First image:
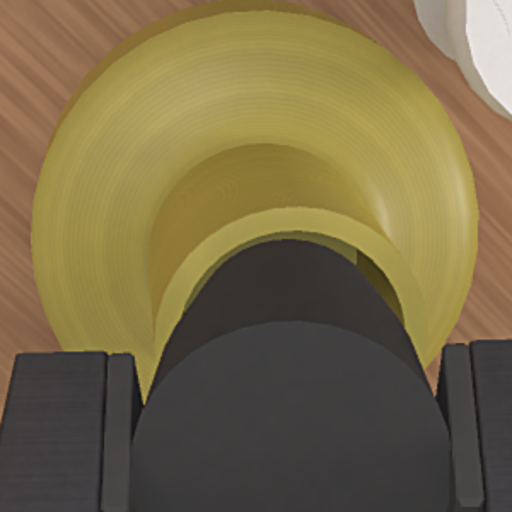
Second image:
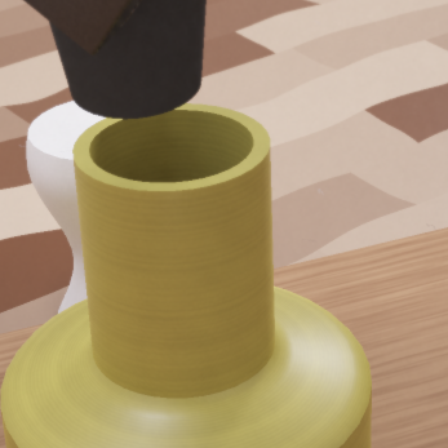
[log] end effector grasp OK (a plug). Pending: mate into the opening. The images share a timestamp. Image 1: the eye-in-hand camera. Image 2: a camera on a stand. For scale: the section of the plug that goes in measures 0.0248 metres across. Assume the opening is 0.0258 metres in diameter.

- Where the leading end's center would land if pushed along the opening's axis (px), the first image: [277, 304]
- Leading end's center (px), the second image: [136, 85]
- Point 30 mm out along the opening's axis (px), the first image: [328, 444]
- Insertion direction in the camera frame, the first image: [-0.08, -0.38, 0.92]
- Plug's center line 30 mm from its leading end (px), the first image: [290, 445]
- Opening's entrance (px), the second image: [171, 144]
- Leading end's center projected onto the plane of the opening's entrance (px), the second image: [140, 144]
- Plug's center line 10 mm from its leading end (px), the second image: [129, 27]
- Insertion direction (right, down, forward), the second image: [0.04, 0.90, 0.44]
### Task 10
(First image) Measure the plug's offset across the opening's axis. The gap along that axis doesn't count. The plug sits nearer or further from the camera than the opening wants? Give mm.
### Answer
Nearer, 5 mm.
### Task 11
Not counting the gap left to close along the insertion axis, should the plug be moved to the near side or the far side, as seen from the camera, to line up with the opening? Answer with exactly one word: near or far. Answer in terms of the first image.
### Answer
far
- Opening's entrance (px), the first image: [292, 343]
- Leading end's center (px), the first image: [287, 332]
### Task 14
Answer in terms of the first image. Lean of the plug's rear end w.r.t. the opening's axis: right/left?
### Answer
Left
